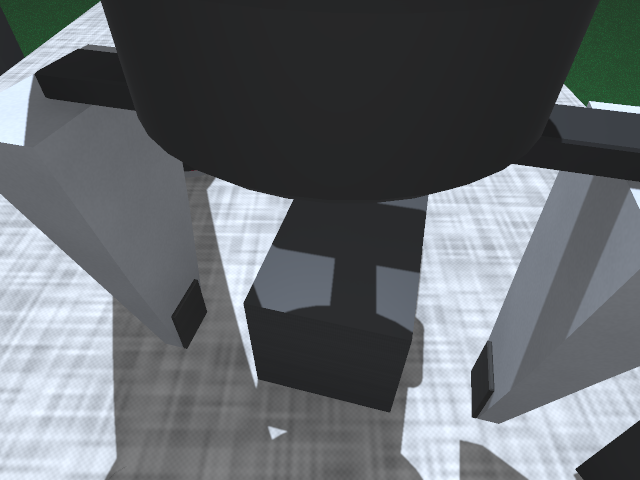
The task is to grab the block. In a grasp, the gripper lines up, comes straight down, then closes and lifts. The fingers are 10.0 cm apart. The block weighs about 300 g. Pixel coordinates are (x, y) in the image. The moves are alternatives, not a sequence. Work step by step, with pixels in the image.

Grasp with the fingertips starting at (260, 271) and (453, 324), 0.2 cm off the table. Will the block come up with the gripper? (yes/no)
Way in: clear.
The fingers overlap it by 5.1 cm from their tips.
Width at the pads: 5.7 cm
Once gripped, the pads press on it head-on.
Weight: about 300 g
Center of mass: (352, 258), 0.2 cm horizontally from the middle of where it's gripped
The pads can hold that.
Answer: yes

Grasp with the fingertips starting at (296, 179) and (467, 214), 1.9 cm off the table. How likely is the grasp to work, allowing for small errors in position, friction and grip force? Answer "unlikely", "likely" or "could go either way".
Way in: clear.
The fingers overlap it by 3.4 cm from their tips.
Width at the pads: 5.6 cm
Once gripped, the pads press on it head-on.
Weight: about 300 g
Center of mass: (352, 258), 5.5 cm horizontally from the middle of where it's gripped
The pads can hold that.
Answer: likely

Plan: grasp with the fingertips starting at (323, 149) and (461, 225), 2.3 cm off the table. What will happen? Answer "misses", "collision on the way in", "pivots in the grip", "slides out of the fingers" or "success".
Way in: clear.
The fingers overlap it by 3.0 cm from their tips.
They meet a corner or a slope.
That's too steep for friction to hold.
Answer: slides out of the fingers
